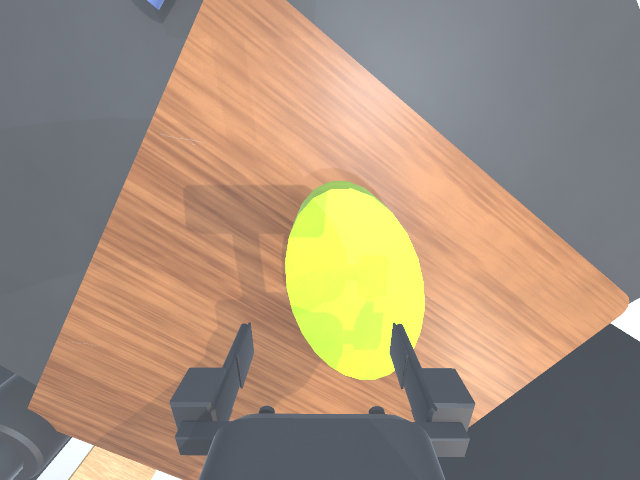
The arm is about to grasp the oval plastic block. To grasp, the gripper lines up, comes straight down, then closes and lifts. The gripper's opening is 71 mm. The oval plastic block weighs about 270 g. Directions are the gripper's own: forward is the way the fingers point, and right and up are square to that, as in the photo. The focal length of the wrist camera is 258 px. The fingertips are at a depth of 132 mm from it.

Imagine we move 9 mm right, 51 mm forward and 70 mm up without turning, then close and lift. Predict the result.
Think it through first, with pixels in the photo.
Open fingertips: (277, 184) and (395, 184)
Their height above the table: 16 mm
Way in: clear.
The fingers overlap it by 14 mm from their tips.
They meet a corner or a slope.
That's too steep for friction to hold.
Answer: It slips out as the fingers close.
